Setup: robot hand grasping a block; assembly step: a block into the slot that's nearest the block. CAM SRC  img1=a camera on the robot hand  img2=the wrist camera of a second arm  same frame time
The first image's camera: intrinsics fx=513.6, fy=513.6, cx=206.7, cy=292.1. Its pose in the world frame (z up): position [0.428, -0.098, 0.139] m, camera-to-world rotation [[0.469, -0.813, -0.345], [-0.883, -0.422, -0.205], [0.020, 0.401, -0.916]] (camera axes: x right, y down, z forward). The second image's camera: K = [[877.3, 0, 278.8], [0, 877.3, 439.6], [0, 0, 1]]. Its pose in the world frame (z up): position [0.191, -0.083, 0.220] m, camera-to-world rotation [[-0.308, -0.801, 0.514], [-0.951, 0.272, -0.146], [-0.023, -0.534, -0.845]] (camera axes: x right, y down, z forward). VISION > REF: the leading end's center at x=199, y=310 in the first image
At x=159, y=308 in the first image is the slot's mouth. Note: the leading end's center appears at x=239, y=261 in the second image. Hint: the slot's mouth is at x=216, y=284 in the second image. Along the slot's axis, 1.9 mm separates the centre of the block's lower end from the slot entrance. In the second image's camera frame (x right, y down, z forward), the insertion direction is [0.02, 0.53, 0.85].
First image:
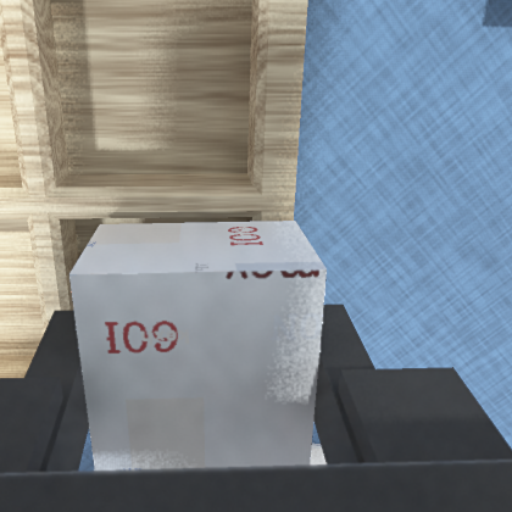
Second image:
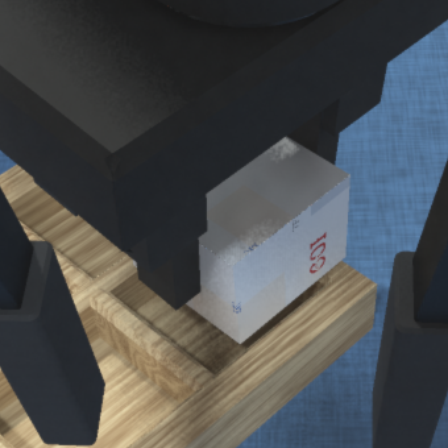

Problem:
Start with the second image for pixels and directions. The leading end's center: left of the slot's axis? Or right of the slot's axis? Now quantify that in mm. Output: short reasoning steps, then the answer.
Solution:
Leading end at x=239, y=261, slot at x=216, y=284
Gap along the axis ≈ 1.9 mm
Pushed straight in, it lands at x=239, y=265
Its miss has a component of 25.5 px right
Scale that way ≈ 3.25 px/mm
Offset = 25.5 / 3.25 = 7.8 mm
So: 7.8 mm right
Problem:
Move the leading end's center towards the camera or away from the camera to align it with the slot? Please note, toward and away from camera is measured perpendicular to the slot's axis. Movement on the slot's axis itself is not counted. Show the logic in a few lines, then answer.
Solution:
The second image: leading end at x=239, y=261, slot at x=216, y=284
The first image: leading end at x=199, y=310, slot at x=159, y=308
Let g be the gap along the axis, d the offset away from the second image's camera, and s the offset to the right in the second image
s ≈ 7.8 mm
In the second image it looks 6.2 mm out along the axis: 0.68 g + 0.74 d - 0.02 s = 6.2
In the first image it looks -1.0 mm out along the axis: 0.43 g - 0.78 d + 0.45 s = -1.0
Solving: g = 1.9 mm, d = 6.8 mm
So: Towards
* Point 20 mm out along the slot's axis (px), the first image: x=153, y=347
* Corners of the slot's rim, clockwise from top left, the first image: x=57, y=221, x=253, y=219, x=247, y=383, x=77, y=386
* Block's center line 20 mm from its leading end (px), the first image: x=200, y=350
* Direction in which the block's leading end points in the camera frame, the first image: [-0.02, -0.40, 0.92]
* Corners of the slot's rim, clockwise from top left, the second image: x=108, y=287, x=218, y=207, x=324, y=280, x=214, y=371
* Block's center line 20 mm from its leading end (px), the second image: x=235, y=212
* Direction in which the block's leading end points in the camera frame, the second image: [0.02, 0.53, 0.85]
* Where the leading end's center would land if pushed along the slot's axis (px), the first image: x=199, y=307
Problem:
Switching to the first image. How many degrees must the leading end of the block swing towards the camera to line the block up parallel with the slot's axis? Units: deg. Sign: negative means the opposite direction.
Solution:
0
